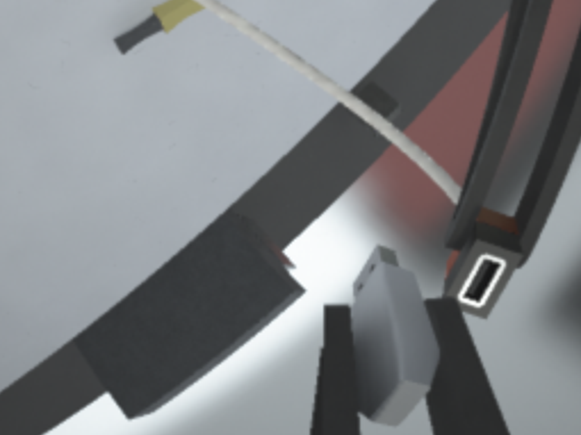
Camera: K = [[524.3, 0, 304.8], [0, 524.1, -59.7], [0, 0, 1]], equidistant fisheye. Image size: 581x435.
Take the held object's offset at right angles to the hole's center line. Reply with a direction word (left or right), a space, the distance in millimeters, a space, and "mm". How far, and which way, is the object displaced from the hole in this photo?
left 25.2 mm

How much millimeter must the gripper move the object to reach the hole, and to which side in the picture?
25.2 mm to the right

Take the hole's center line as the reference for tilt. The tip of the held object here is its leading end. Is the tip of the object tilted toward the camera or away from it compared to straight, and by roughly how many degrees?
Toward the camera, 3.3°

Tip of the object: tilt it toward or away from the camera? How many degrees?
Away, 3.3°

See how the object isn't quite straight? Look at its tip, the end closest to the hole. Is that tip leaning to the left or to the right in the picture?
Left

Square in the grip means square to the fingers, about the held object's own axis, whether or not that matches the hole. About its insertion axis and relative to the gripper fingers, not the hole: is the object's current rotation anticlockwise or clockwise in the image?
clockwise

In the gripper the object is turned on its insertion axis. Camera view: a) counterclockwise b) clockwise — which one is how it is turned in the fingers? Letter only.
b

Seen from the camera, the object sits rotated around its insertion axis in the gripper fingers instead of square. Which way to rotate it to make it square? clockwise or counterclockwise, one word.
counterclockwise

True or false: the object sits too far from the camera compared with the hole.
False

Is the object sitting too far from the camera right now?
No

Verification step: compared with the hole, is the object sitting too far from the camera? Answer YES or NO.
NO
